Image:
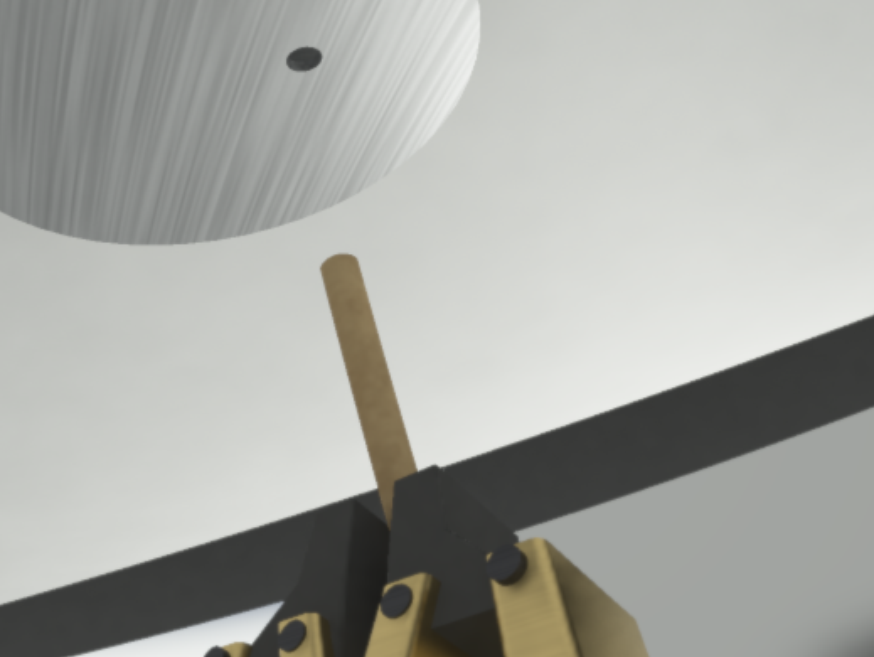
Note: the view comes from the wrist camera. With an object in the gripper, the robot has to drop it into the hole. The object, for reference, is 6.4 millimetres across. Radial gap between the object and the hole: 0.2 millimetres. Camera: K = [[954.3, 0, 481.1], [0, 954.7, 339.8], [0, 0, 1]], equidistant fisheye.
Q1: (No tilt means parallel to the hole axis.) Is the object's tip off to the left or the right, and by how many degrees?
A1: The left, 2°
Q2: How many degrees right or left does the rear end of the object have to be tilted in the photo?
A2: 2° left.
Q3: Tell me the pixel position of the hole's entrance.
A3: (304, 59)
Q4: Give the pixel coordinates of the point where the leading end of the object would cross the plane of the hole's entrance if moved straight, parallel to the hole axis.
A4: (299, 71)
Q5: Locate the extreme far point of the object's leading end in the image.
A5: (340, 270)
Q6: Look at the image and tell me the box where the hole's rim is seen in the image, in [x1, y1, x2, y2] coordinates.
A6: [286, 46, 322, 71]
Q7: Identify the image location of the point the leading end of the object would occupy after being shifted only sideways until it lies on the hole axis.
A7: (343, 251)
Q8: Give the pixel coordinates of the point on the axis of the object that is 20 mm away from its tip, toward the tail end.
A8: (367, 370)
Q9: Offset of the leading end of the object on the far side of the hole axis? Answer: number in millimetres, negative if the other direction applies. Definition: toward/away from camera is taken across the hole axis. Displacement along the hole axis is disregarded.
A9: +3
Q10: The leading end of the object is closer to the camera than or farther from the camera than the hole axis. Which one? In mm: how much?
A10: 3 mm farther
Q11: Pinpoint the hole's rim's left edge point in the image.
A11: (286, 63)
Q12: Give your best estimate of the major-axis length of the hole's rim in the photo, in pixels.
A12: 37
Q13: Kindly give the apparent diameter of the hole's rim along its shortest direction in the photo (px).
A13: 24
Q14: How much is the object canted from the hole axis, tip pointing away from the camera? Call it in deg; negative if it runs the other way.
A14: +1
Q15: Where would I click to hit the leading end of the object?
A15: (338, 262)
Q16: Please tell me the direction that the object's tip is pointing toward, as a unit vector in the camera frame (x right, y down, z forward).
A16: [-0.29, -0.86, 0.41]
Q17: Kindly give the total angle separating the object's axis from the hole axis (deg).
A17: 3
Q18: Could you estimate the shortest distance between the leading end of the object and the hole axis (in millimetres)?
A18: 3
